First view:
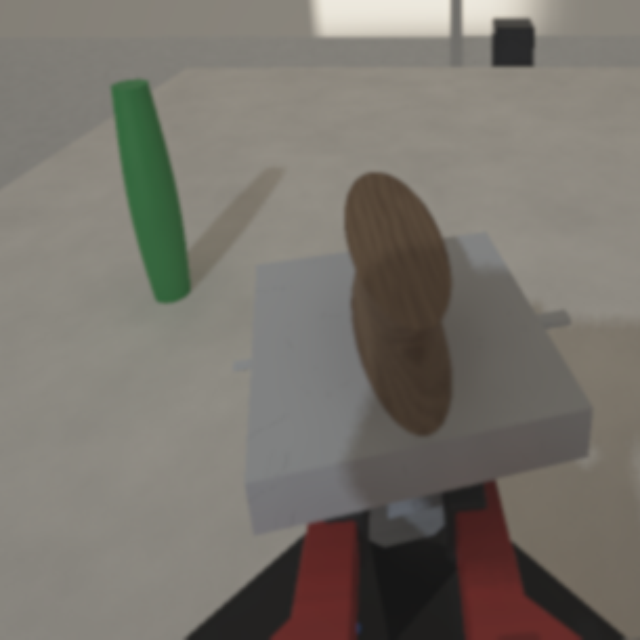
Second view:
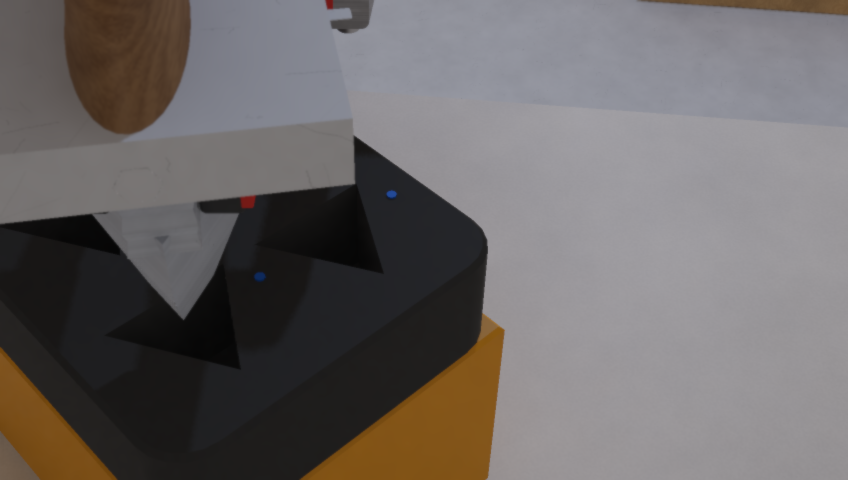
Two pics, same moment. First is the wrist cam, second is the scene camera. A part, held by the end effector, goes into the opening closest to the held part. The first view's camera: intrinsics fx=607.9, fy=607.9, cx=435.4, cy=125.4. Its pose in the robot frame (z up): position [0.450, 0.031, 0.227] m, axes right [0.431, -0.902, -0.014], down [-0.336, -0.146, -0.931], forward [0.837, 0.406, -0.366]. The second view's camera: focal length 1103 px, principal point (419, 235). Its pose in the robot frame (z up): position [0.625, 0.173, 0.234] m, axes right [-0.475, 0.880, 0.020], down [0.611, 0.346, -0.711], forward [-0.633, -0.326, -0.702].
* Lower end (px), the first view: (406, 527)
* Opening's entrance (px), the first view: (410, 571)
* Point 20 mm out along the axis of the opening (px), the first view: (407, 509)
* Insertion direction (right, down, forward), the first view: [0.01, 0.93, 0.37]
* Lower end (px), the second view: (182, 292)
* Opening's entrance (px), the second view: (189, 321)
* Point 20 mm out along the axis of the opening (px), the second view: (174, 242)
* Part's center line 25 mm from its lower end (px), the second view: (161, 183)
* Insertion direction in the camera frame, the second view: [-0.02, 0.71, 0.70]
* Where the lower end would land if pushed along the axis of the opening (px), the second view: (190, 332)
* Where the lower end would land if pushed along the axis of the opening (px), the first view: (408, 559)

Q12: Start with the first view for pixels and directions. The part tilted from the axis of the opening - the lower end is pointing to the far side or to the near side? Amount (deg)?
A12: 0°

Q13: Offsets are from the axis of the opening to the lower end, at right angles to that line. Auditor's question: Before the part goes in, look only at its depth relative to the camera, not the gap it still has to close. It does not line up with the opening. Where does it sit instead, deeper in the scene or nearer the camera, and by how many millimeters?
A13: Deeper in the scene, 2.7 mm

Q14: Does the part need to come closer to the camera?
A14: Yes.

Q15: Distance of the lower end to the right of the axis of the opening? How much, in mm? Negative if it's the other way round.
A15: -0.3

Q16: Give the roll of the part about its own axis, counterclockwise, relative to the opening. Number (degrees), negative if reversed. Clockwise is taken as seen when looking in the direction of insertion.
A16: -33
